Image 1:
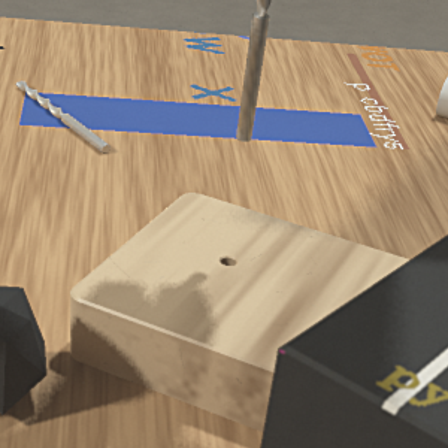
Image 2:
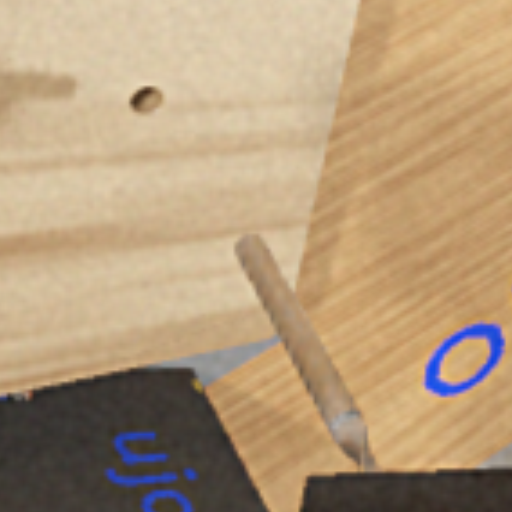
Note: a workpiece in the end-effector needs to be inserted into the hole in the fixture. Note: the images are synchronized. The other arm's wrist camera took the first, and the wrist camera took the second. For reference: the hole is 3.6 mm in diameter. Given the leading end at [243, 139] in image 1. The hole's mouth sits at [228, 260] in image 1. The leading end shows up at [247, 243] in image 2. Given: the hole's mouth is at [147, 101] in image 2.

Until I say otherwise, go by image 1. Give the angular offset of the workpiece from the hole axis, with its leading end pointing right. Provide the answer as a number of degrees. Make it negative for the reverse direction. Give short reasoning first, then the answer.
Leading end at [243, 139]
20 mm back along its center line: [258, 37]
If it were straight, that would be at [256, 35]
The difference has a component of 1.8 px right
At about 5.48 px/mm, that's 1.8 / 5.48 = 0.3 mm
Its tail end leans asin(0.3 / 20) = 1° that way, so its leading end points left
Answer: -1

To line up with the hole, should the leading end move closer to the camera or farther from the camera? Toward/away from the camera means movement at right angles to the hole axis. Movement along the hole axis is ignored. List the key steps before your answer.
Image 1: leading end at [243, 139], hole at [228, 260]
Image 2: leading end at [247, 243], hole at [147, 101]
Let g be the gap along the axis, d the offset away from image 1's camera, and s the offset to the right in image 1
s ≈ 0.0 mm
In image 1 it looks 23.9 mm out along the axis: 0.86 g + 0.51 d = 23.9
In image 2 it looks 0.8 mm across the axis (right is positive): 0.98 d - 0.19 s = 0.8
Solving: g = 27.3 mm, d = 0.8 mm
Answer: Closer
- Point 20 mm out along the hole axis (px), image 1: [239, 175]
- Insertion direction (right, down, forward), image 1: [-0.10, 0.76, 0.64]
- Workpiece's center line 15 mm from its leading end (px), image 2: [305, 349]
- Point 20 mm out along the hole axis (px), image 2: [212, 204]
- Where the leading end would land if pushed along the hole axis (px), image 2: [154, 99]
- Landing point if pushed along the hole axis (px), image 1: [228, 258]

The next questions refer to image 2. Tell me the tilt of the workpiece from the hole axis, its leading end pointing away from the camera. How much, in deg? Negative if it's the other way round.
0

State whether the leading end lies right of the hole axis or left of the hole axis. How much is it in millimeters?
0.8 mm right

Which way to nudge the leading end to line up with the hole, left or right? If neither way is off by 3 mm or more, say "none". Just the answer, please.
none
